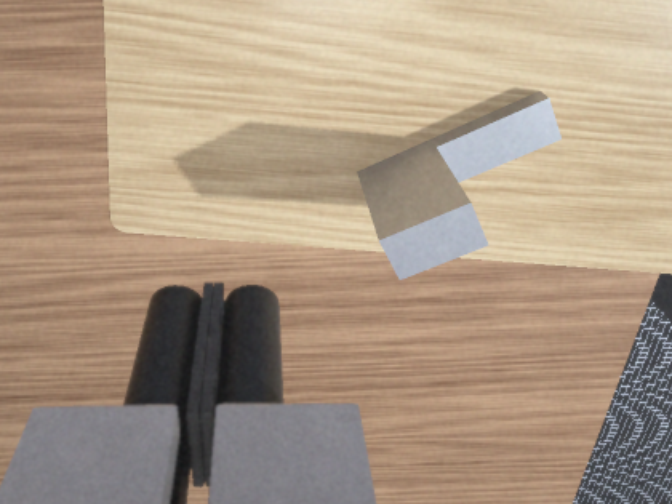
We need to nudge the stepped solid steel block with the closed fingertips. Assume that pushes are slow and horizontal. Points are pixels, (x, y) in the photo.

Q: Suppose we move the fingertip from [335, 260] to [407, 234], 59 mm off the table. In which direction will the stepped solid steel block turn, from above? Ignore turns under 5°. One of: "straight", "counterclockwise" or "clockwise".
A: straight
